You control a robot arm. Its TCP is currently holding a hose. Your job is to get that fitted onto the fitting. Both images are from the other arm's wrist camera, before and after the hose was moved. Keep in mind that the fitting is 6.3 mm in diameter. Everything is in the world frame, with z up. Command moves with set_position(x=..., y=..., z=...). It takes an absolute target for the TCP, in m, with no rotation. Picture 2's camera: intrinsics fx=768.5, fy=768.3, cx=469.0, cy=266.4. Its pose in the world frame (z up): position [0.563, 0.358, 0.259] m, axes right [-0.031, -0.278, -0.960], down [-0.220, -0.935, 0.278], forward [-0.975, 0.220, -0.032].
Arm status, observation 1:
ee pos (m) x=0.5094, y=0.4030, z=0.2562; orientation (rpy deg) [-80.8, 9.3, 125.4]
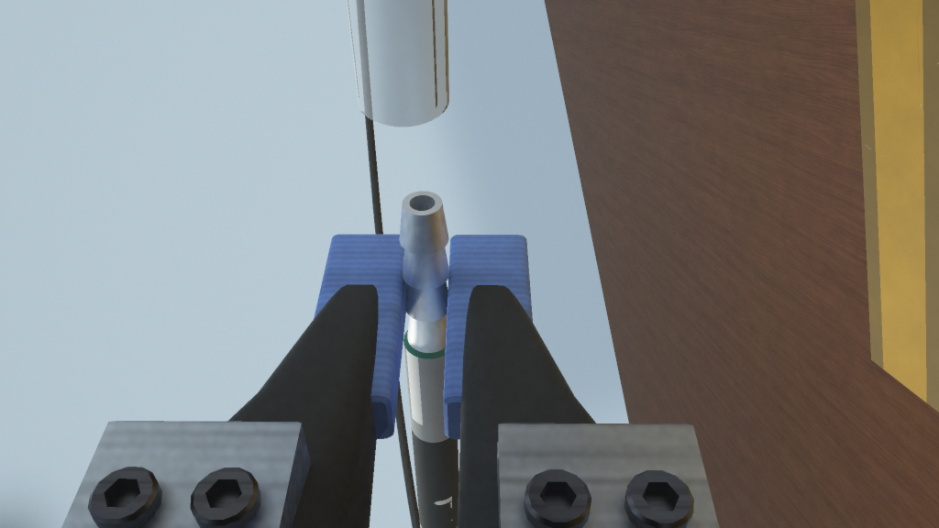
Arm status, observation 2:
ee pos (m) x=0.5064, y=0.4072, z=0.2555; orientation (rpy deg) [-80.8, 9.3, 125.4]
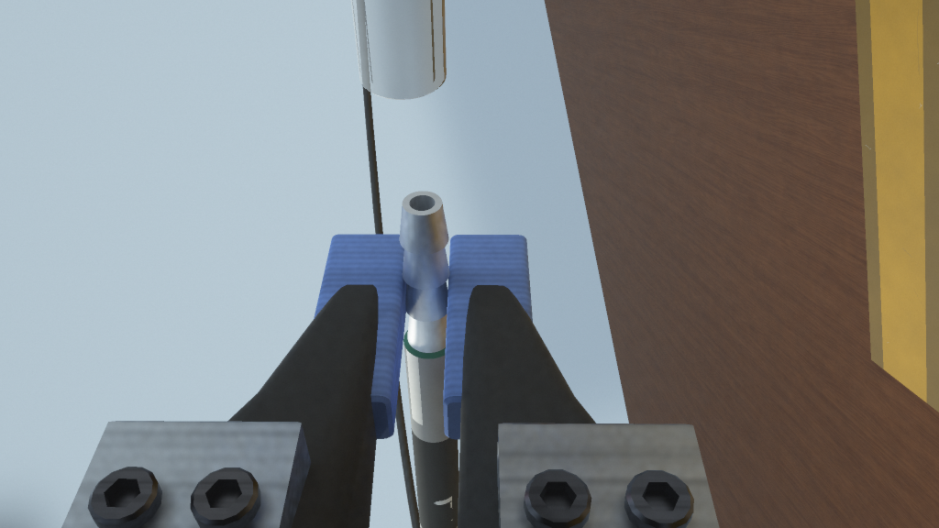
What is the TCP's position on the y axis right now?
0.4072
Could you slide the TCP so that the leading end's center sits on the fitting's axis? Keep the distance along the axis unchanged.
set_position(x=0.5055, y=0.4081, z=0.2541)
